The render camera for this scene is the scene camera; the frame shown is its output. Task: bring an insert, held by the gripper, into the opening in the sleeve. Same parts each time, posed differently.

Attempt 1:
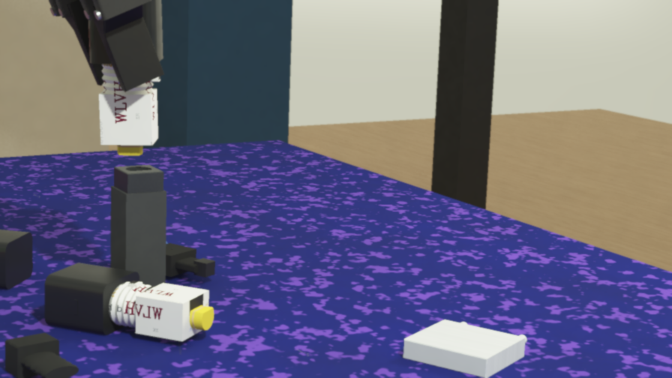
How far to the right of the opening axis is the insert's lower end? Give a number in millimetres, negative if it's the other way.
-4.3
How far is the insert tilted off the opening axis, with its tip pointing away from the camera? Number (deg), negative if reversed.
1
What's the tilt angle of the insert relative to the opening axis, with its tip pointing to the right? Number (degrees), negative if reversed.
2
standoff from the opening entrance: 7.4 mm

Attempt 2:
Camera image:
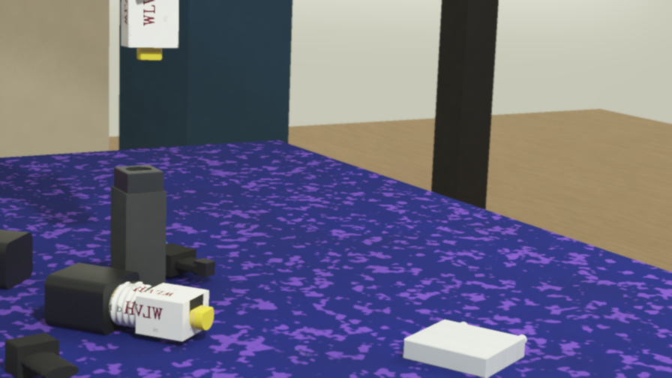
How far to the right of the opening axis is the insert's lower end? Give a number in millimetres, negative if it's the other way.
4.8
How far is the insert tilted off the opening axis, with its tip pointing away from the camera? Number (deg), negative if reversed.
-4
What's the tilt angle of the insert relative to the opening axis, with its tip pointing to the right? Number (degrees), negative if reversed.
0
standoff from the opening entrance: 52.7 mm

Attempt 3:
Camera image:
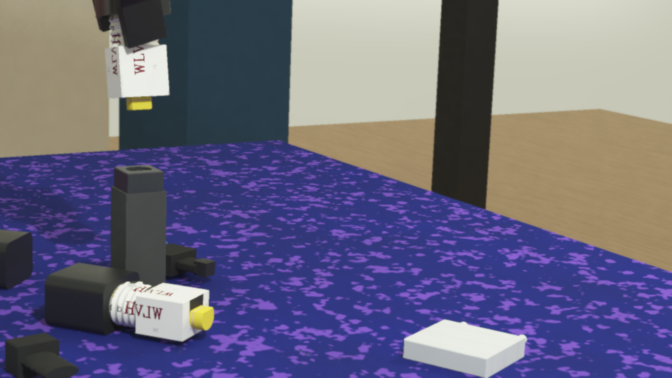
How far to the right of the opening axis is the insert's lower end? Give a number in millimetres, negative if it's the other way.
0.1
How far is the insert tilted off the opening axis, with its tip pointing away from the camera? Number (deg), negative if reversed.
-9
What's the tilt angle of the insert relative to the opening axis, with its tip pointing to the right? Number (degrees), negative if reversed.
4
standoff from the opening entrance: 28.5 mm

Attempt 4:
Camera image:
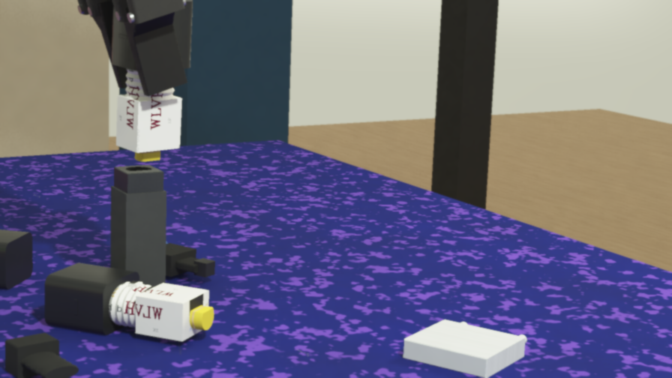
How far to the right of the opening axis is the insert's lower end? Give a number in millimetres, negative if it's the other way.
4.3
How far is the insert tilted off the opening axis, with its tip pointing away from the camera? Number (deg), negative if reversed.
2
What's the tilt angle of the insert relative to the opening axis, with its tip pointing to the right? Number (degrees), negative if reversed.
-1
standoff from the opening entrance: 5.9 mm

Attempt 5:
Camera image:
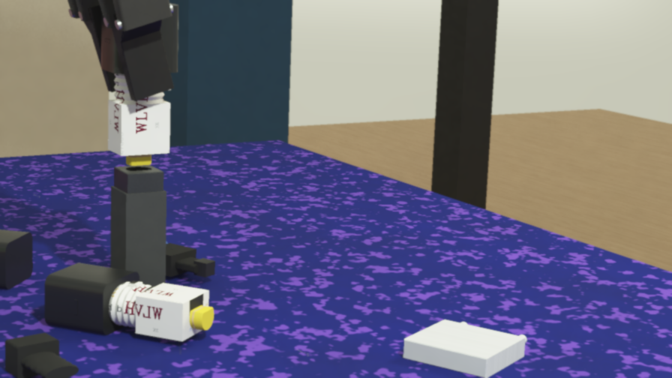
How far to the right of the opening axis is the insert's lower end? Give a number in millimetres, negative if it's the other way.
-0.1
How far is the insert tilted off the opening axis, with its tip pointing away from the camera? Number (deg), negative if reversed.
0
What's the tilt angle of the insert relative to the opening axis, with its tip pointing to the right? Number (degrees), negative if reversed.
0
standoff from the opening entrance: 2.6 mm

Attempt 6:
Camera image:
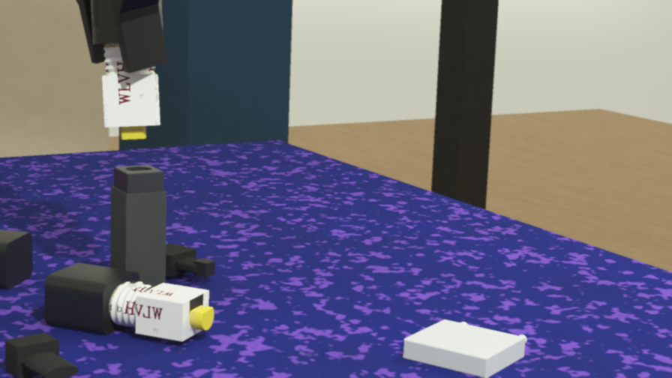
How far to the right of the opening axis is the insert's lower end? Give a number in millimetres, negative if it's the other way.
-2.8
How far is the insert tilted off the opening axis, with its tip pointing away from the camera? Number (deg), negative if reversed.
-9
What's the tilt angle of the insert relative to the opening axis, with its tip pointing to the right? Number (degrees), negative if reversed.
3
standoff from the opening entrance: 15.4 mm

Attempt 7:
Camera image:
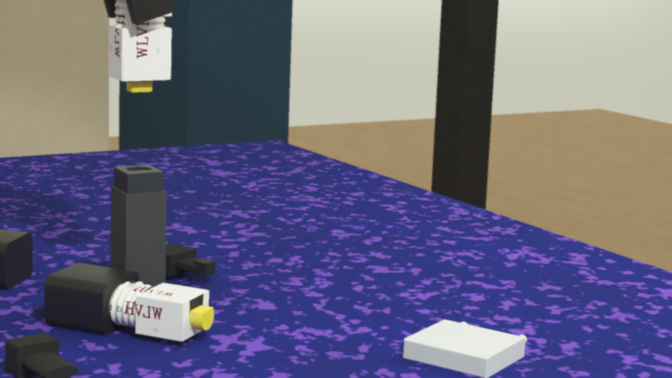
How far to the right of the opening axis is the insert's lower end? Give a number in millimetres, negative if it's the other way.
0.0
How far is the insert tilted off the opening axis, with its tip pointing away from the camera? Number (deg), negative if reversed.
0
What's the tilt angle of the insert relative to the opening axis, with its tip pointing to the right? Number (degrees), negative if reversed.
0
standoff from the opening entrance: 39.5 mm

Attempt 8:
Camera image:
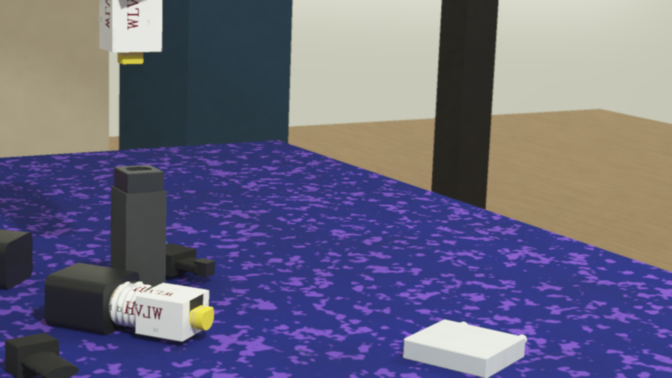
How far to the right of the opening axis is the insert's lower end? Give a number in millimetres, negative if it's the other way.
-4.6
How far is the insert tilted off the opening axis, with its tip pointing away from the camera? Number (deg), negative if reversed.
0
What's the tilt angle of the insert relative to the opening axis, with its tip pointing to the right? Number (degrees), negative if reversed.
0
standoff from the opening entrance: 53.4 mm
